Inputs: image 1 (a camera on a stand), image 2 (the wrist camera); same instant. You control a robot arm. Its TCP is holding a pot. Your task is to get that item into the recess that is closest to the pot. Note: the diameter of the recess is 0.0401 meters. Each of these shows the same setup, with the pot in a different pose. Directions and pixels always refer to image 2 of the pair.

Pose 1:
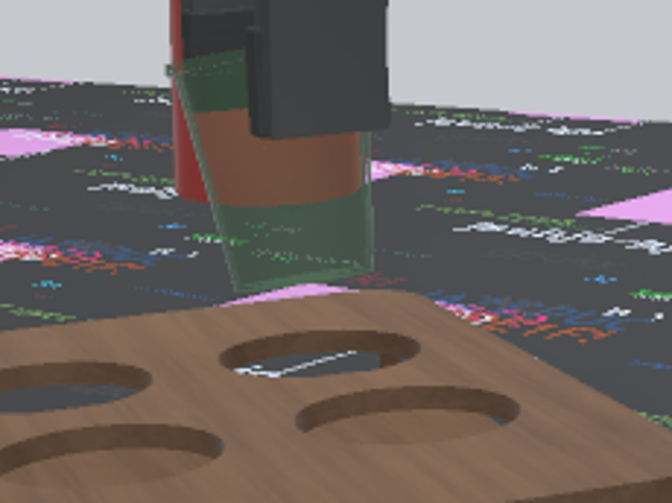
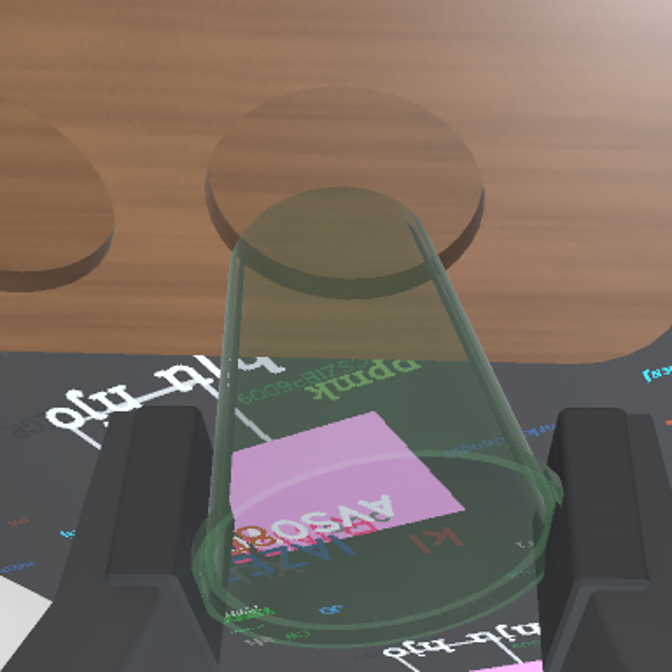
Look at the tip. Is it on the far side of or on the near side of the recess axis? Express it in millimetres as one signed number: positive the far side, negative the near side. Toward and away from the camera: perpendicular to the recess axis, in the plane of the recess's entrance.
-2
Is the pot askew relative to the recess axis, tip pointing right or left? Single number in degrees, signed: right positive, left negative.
-10
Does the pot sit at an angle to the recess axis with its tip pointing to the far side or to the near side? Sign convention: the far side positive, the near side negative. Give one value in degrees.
4
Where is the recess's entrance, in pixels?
(344,206)
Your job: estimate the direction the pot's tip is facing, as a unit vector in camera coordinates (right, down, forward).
[-0.15, -0.81, 0.56]
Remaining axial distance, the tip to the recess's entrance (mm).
15 mm

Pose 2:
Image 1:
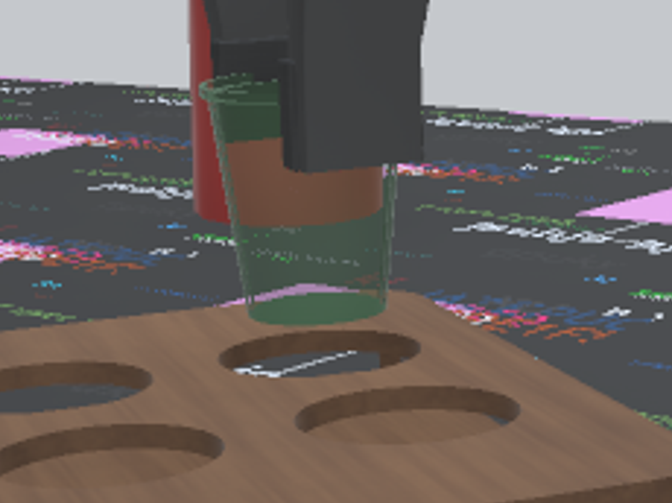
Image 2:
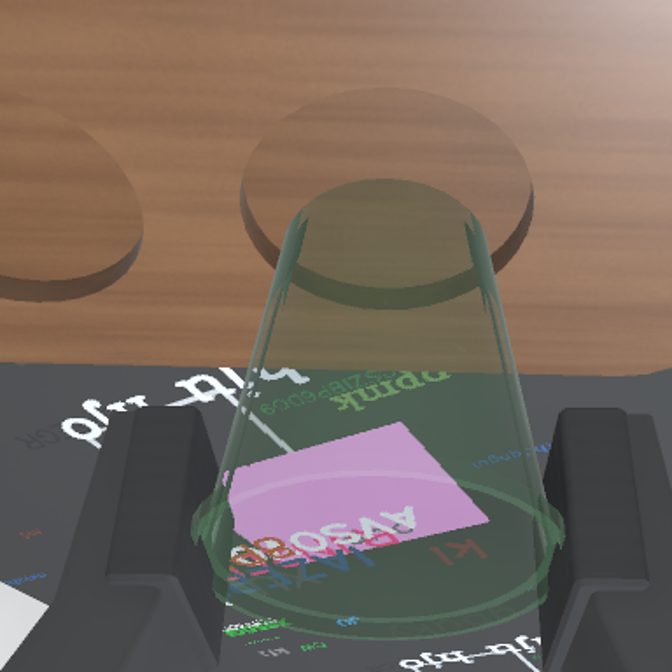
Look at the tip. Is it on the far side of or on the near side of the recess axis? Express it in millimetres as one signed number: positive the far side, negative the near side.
0
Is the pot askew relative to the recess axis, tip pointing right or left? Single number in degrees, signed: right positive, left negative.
0
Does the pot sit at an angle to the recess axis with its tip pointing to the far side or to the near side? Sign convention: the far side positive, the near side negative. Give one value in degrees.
0
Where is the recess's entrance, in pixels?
(386,213)
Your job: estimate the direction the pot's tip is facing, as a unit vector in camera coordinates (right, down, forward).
[0.02, -0.85, 0.52]
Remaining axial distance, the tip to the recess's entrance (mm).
8 mm

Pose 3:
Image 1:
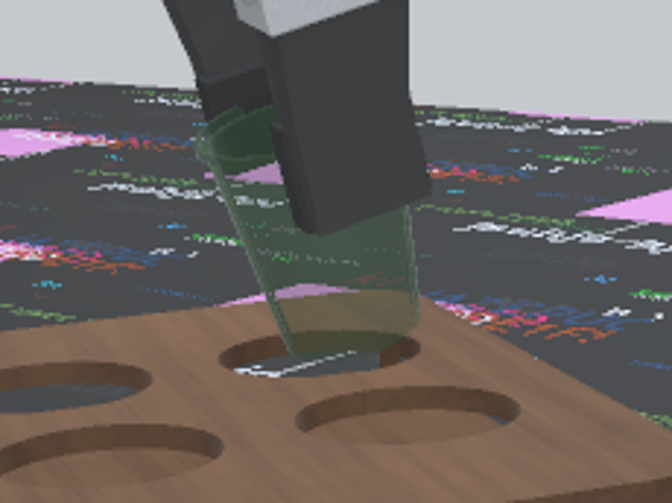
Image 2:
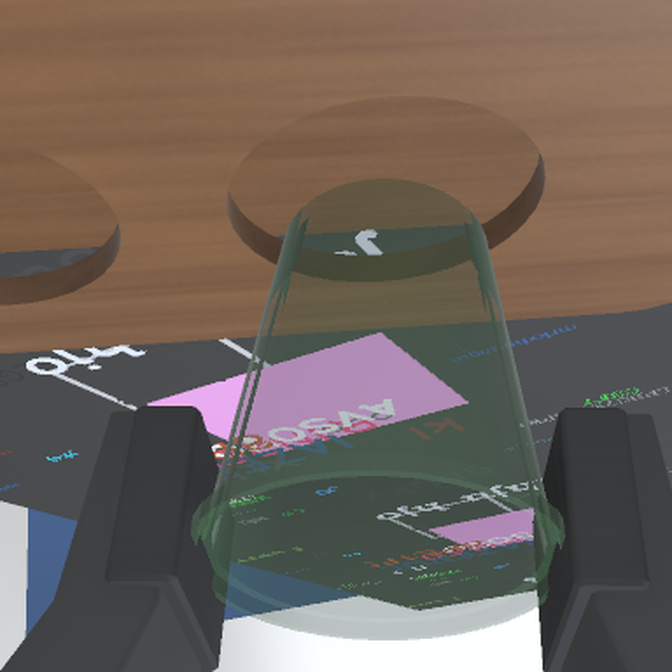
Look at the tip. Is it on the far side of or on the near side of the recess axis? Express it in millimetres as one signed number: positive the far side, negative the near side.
7
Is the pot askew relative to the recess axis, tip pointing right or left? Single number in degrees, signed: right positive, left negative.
5
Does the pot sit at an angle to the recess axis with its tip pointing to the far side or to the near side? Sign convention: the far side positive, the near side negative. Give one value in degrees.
14
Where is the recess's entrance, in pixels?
(386,203)
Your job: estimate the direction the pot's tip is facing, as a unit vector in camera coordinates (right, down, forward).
[0.02, -0.85, 0.52]
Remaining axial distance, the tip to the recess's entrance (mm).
4 mm
